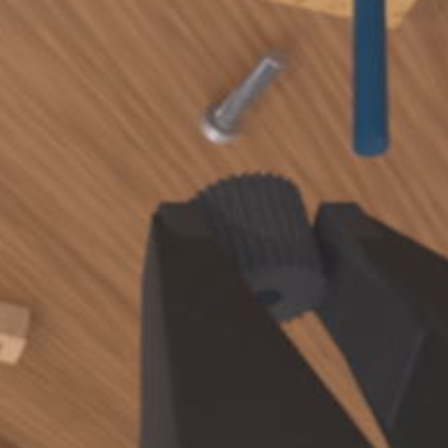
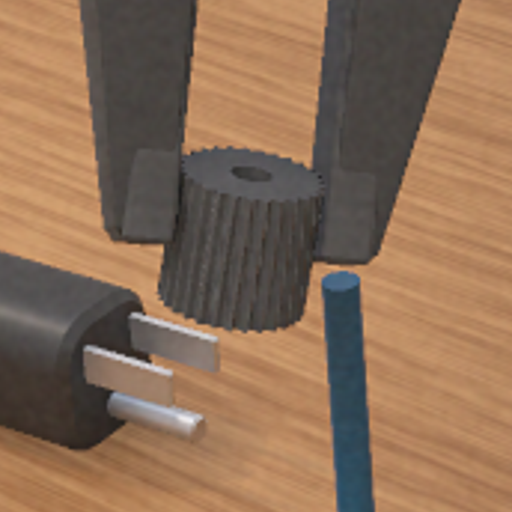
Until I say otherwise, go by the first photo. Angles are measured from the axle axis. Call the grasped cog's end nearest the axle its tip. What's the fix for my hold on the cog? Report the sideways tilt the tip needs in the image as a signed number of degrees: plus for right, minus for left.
14°
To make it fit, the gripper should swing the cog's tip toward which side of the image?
Right
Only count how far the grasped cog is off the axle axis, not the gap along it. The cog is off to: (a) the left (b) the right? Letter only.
a
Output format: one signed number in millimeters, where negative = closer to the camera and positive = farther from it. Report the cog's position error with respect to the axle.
8.3
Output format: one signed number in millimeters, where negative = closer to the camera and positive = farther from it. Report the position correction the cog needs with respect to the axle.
-8.3
